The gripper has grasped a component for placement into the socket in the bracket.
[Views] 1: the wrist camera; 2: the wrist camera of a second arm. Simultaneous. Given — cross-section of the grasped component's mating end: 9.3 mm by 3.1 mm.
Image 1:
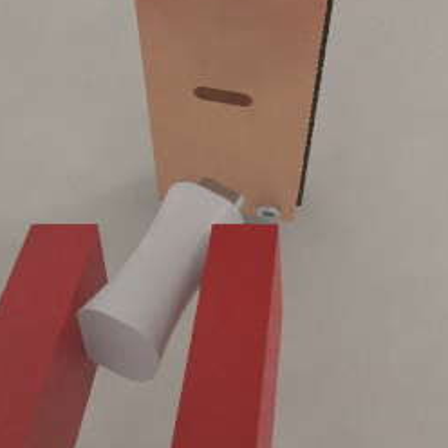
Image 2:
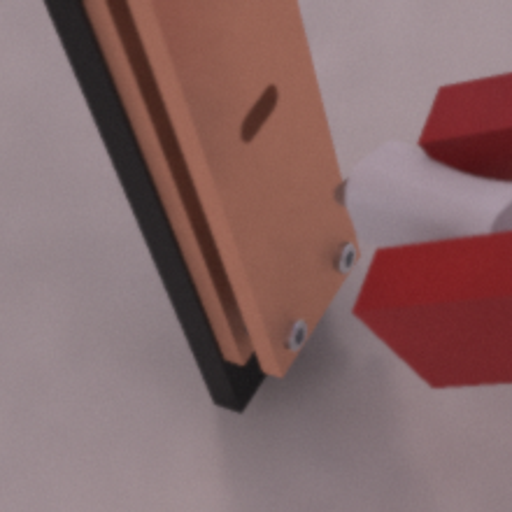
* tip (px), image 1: (222, 190)
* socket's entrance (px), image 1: (223, 96)
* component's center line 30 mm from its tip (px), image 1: (137, 313)
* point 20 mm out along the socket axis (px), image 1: (199, 199)
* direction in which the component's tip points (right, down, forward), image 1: [0.34, -0.59, 0.73]
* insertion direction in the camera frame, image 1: [0.12, -0.85, 0.51]
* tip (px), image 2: (355, 182)
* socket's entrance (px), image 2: (259, 113)
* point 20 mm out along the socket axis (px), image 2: (383, 150)
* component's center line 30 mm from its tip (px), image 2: (493, 229)
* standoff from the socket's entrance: 12 mm
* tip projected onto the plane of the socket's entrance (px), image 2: (283, 161)
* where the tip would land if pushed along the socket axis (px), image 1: (235, 131)
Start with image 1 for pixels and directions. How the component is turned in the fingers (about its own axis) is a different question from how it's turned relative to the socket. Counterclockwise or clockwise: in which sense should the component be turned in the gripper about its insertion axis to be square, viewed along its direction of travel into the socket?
Counterclockwise
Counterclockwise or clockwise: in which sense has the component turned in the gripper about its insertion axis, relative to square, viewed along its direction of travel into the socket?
Clockwise
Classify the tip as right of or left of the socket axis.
right
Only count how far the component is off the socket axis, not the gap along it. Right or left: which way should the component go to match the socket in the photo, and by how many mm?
Left, 3 mm
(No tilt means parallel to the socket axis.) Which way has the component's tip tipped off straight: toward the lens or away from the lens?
Away from the lens, by 16.4°.
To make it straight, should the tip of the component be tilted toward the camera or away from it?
The tip should be tilted 16.4° toward the camera.
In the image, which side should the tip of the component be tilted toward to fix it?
Left
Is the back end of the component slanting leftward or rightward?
It slants leftward.
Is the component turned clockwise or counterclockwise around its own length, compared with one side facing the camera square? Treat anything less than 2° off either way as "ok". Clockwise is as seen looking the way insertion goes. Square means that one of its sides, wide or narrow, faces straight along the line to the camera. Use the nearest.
counterclockwise
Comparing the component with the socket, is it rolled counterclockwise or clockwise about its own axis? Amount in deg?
clockwise, 5.3°
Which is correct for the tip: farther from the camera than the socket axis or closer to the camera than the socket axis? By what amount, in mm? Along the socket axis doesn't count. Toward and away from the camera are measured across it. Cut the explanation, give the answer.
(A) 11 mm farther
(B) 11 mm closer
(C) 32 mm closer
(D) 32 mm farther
A
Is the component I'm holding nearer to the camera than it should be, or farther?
It's farther than it should be.
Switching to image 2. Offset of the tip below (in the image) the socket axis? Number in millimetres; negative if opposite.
6
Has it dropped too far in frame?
Yes
